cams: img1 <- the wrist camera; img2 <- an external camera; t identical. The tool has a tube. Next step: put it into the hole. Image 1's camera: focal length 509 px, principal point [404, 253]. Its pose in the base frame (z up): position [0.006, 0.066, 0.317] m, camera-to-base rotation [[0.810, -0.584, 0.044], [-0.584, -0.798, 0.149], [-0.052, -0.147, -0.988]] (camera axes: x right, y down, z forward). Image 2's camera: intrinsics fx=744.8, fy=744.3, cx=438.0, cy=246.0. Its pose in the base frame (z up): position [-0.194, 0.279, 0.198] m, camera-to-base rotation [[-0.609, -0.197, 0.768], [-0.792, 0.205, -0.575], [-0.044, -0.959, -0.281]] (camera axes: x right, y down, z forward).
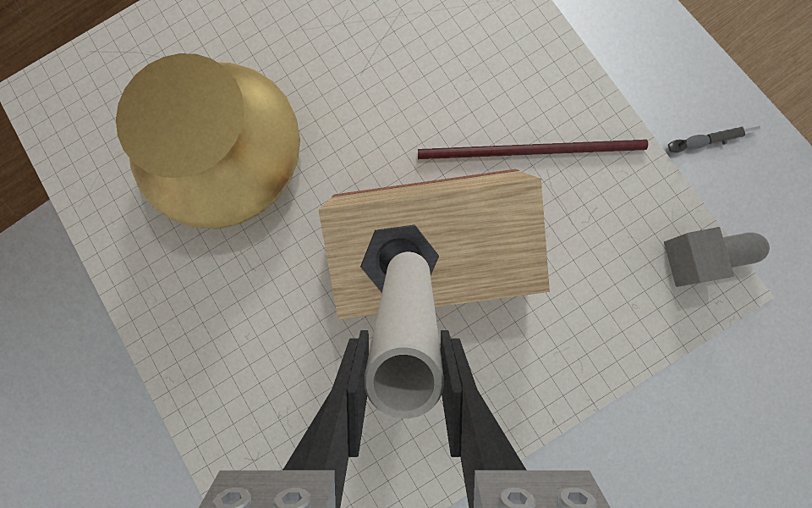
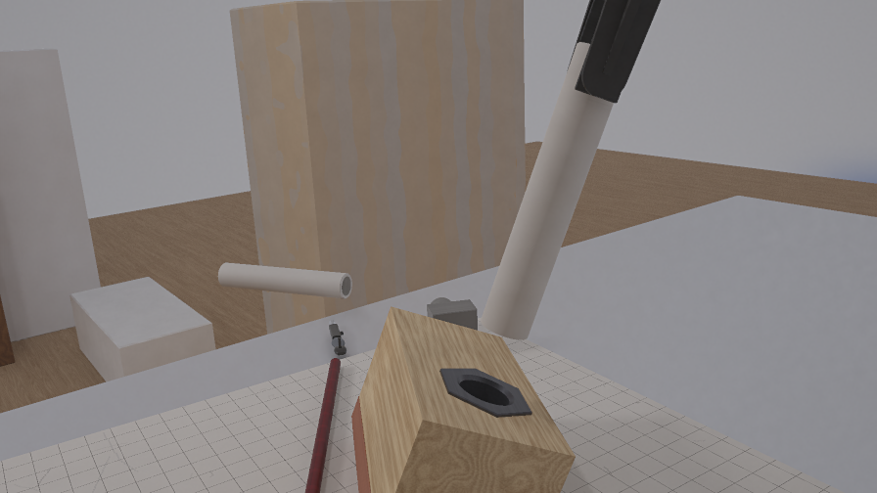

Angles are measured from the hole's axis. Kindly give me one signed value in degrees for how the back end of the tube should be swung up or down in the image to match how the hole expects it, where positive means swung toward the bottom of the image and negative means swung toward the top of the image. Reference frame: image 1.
+2°
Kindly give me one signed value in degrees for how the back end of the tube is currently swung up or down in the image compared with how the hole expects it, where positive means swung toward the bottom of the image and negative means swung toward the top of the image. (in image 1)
-2°
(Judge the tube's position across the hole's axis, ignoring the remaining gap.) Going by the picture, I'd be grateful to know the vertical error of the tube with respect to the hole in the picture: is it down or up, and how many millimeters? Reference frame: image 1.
Up, 1.1 mm
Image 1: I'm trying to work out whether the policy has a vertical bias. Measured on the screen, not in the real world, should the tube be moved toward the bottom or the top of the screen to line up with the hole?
Bottom
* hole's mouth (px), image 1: [399, 261]
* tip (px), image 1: [408, 272]
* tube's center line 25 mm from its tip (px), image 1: [407, 287]
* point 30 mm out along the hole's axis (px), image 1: [399, 277]
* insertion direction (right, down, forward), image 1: [0.00, -0.23, 0.97]
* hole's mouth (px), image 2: [485, 389]
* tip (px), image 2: [504, 328]
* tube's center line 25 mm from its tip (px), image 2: [524, 271]
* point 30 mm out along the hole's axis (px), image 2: [512, 322]
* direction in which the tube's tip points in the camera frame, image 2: [-0.30, 0.93, 0.23]
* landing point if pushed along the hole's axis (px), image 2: [482, 384]
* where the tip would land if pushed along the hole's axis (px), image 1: [408, 259]
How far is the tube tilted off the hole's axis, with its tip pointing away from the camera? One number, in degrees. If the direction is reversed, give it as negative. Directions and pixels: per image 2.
+1
